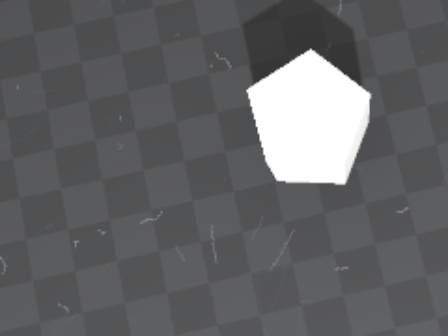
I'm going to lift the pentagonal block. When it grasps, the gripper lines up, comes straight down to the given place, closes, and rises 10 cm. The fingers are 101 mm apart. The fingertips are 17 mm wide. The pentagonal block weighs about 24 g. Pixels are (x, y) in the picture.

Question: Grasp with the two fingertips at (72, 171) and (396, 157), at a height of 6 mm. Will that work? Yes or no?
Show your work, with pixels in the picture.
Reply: Way in: clear.
The fingers overlap it by 27 mm from their tips.
Width at the pads: 28 mm
Once gripped, the pads press on it about 20° from head-on.
Weight: about 24 g
Center of mass: (310, 125), 10 mm horizontally from the middle of where it's gripped
The pads can hold that.
Answer: Yes
